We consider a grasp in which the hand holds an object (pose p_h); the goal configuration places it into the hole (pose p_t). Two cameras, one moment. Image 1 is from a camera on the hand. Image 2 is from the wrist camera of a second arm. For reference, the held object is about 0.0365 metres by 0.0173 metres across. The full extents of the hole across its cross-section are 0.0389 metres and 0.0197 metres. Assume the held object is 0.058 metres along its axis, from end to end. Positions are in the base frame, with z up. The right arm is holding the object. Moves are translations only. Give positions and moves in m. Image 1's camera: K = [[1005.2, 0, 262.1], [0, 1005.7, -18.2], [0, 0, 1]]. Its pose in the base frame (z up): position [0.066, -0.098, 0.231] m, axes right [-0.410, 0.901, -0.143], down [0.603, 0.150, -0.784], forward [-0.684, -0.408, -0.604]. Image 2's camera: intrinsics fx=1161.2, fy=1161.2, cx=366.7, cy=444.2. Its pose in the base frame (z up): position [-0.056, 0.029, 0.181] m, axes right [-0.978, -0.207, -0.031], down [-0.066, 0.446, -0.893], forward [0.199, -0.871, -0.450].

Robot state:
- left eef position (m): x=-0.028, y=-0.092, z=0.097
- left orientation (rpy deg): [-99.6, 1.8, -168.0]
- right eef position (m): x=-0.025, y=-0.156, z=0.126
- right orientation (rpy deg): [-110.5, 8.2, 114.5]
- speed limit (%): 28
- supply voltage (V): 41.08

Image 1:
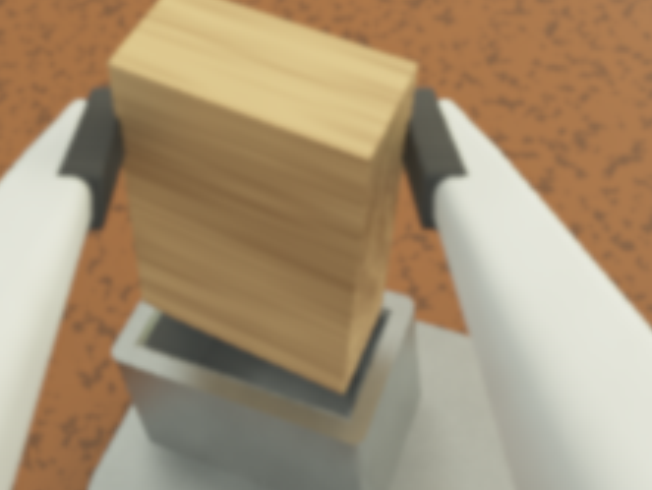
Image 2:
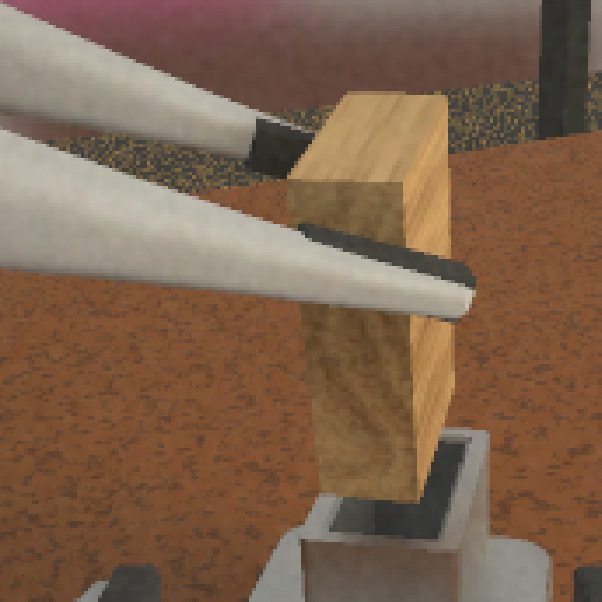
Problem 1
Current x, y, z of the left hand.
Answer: x=-0.028, y=-0.092, z=0.097

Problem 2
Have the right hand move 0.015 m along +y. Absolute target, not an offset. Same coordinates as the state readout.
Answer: x=-0.025, y=-0.141, z=0.126

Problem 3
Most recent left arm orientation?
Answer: [-99.6, 1.8, -168.0]
